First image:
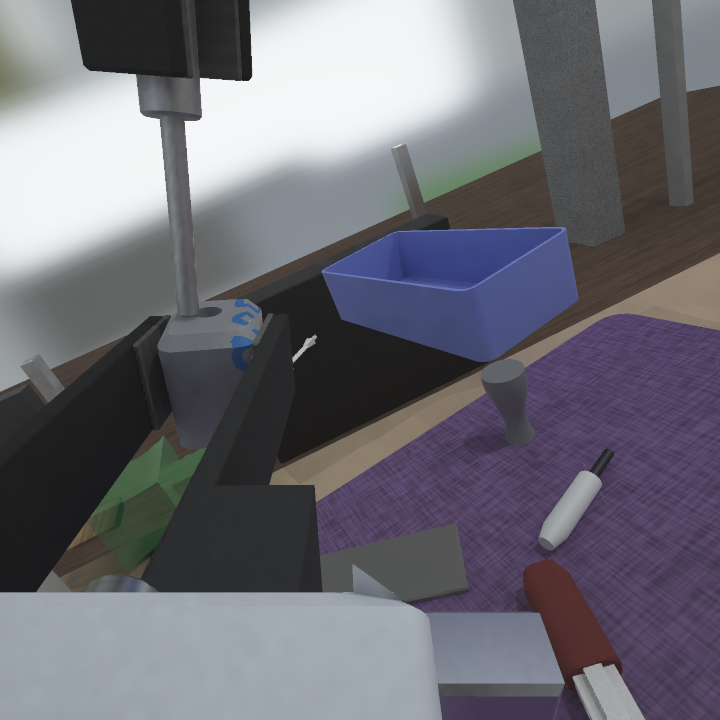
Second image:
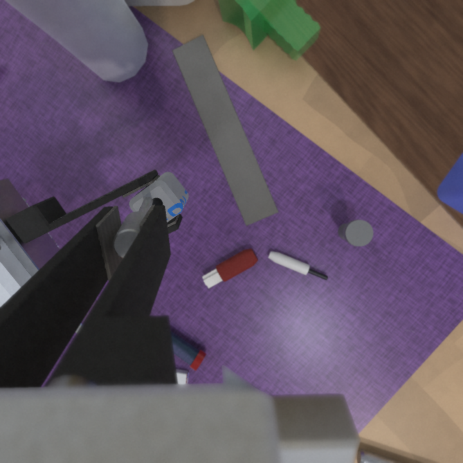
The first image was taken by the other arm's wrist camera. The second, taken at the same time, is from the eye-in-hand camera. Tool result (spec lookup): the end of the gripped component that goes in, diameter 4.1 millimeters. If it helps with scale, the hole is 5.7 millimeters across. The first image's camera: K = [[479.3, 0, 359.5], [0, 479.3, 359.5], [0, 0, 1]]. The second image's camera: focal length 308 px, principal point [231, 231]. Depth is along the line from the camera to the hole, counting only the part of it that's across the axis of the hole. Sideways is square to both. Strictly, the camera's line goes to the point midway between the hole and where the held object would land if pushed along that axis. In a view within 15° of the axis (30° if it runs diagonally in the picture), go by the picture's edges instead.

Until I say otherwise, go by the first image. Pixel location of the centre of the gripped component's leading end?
[188, 315]

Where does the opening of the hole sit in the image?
[207, 312]

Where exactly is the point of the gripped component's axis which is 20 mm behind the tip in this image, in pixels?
[180, 212]

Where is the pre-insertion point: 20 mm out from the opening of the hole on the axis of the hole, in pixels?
[190, 212]

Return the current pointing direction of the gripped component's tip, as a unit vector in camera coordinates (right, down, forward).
[-0.04, 0.94, 0.35]

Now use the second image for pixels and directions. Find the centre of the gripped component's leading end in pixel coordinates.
[148, 200]

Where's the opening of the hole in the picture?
[156, 203]

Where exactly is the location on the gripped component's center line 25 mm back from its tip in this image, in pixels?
[142, 215]

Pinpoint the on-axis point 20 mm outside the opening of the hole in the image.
[146, 216]

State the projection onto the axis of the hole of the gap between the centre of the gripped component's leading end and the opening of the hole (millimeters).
0

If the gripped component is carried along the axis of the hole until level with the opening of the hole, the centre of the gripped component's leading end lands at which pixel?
[148, 200]

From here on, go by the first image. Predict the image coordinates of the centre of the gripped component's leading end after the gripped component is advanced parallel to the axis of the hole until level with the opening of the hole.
[189, 317]

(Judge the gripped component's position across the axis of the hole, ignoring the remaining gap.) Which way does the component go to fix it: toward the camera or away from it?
Away from the camera, 2 mm.

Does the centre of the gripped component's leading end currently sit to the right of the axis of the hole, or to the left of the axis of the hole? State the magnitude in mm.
4 mm left

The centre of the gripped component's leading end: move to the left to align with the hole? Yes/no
no

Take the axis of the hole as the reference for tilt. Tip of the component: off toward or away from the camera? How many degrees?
Toward, 6°

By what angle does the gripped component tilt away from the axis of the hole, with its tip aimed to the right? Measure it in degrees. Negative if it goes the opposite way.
-6

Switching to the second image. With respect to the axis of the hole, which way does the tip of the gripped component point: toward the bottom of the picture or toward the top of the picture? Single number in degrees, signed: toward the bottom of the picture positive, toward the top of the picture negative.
1

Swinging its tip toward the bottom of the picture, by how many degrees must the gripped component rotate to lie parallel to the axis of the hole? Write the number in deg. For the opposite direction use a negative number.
-1
